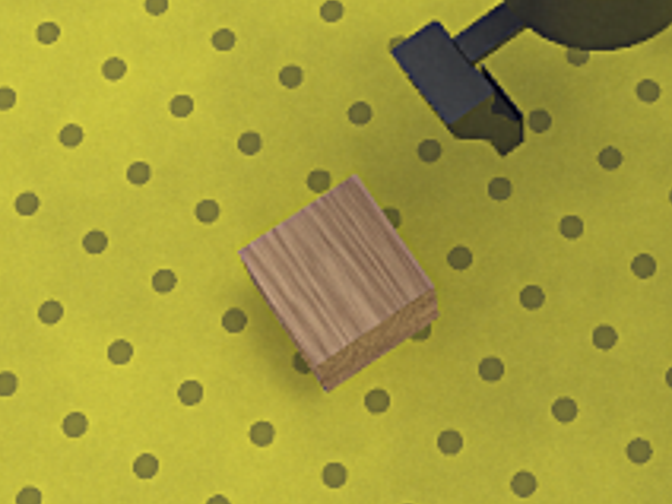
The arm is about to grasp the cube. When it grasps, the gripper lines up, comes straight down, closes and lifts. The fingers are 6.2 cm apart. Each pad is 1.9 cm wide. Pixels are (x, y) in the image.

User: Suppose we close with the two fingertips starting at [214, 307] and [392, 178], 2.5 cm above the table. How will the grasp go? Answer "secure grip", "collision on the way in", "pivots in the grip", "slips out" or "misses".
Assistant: secure grip
